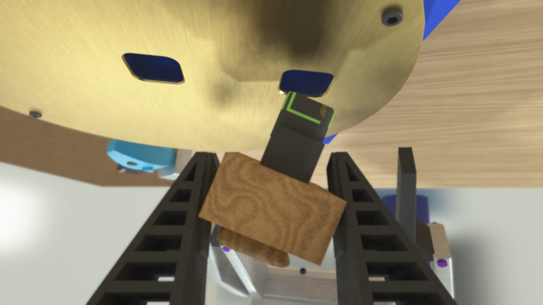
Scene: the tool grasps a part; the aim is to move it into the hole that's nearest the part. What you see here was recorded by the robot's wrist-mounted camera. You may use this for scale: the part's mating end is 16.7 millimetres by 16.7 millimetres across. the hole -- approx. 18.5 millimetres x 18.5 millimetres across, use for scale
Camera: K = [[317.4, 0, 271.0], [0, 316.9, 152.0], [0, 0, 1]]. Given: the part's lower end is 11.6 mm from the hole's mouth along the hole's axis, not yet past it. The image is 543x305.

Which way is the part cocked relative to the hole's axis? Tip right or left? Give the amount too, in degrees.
Right, 21 degrees
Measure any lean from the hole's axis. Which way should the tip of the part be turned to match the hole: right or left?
Left
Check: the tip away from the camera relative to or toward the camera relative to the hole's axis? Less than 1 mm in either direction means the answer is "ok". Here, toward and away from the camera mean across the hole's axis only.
Toward
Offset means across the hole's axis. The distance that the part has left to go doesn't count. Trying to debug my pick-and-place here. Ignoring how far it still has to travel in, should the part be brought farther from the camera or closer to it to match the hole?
Farther
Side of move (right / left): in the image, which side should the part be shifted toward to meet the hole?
Left
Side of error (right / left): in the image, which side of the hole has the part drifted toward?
Right
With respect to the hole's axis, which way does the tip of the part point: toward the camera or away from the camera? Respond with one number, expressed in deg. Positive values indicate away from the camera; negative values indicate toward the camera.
-14
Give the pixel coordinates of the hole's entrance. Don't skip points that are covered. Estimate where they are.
(305, 84)
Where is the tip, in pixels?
(309, 103)
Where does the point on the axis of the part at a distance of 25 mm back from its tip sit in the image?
(281, 171)
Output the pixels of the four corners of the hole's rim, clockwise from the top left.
(284, 69), (336, 74), (322, 97), (277, 93)
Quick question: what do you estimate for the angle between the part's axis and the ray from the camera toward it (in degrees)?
79 degrees
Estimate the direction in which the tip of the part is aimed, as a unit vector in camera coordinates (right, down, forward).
[0.38, -0.92, 0.01]
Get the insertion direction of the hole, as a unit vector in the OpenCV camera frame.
[0.05, -0.96, 0.28]
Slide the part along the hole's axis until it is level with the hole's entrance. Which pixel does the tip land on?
(310, 73)
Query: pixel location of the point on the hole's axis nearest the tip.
(304, 113)
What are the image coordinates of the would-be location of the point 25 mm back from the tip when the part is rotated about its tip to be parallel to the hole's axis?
(308, 174)
